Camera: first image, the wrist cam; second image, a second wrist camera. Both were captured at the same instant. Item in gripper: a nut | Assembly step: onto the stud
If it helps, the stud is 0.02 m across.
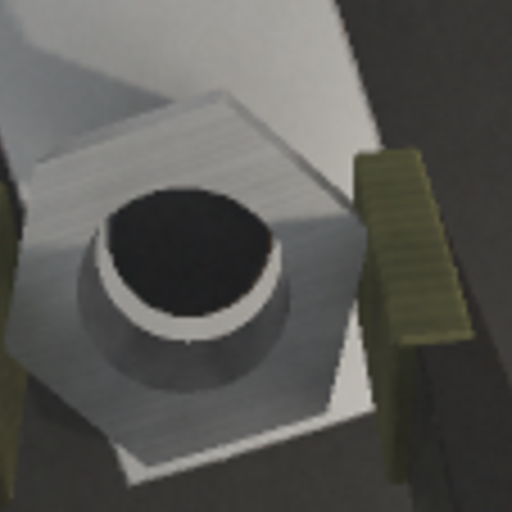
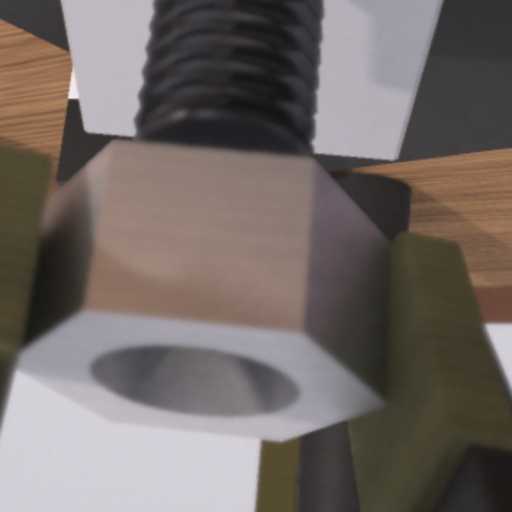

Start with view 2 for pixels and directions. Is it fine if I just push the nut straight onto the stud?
Yes. It's lined up and straight, so push it straight on.
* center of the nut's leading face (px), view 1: (189, 252)
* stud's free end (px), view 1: (190, 238)
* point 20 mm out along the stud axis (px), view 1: (183, 281)
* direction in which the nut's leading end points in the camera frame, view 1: [0.05, -0.10, 0.99]
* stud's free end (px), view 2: (221, 162)
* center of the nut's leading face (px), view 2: (212, 225)
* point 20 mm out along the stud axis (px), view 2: (200, 340)
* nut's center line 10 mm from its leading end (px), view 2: (202, 315)
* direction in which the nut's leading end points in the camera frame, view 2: [0.12, -0.86, 0.50]
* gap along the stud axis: 7 mm
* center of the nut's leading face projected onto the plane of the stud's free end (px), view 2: (220, 162)
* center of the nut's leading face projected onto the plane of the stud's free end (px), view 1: (191, 238)
